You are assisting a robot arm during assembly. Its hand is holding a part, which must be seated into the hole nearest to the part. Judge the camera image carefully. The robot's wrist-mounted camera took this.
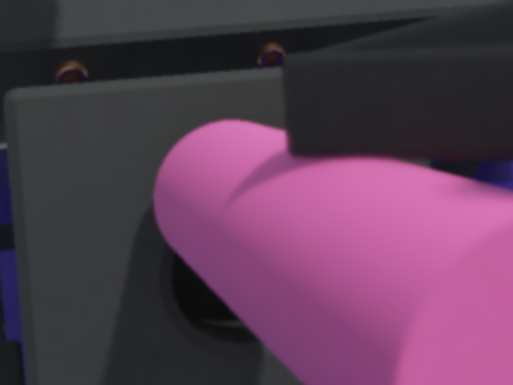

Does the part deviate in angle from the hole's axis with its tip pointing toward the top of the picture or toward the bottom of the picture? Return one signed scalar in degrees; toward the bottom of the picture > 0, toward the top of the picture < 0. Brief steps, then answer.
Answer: Tip at (230, 195)
50 mm back along its center line: (356, 268)
If it were straight, that would be at (340, 235)
The difference has a component of 33.8 px toward the bottom of the picture
At about 11.7 px/mm, that's 33.8 / 11.7 = 2.9 mm
Its rear end leans asin(2.9 / 50) = 3° that way, so its tip points toward the top of the picture
Final answer: -3
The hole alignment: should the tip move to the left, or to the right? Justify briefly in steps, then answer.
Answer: Tip at (230, 195), hole at (248, 271)
Gap along the axis ≈ 5.9 mm
Pushed straight in, it lands at (222, 192)
Its miss has a component of 27.0 px to the left
Scale that way ≈ 7.35 px/mm
Offset = 27.0 / 7.35 = 3.7 mm
Final answer: right
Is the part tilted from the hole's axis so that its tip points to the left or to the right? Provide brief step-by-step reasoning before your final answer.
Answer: Tip at (230, 195)
50 mm back along its center line: (356, 268)
If it were straight, that would be at (340, 235)
The difference has a component of 15.8 px to the right
At about 11.16 px/mm, that's 15.8 / 11.16 = 1.4 mm
Its rear end leans asin(1.4 / 50) = 2° that way, so its tip points to the left
Final answer: left
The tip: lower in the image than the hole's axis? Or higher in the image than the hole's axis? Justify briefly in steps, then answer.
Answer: Tip at (230, 195), hole at (248, 271)
Gap along the axis ≈ 5.9 mm
Pushed straight in, it lands at (222, 192)
Its miss has a component of 80.7 px toward the top of the picture
Scale that way ≈ 7.38 px/mm
Offset = 80.7 / 7.38 = 10.9 mm
Final answer: higher
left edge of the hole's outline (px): (173, 276)
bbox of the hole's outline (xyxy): [173, 198, 319, 346]
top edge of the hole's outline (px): (249, 198)
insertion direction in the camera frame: [-0.38, 0.05, 0.92]
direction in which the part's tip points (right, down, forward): [-0.41, -0.01, 0.91]
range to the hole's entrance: 14.6 cm
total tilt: 4°
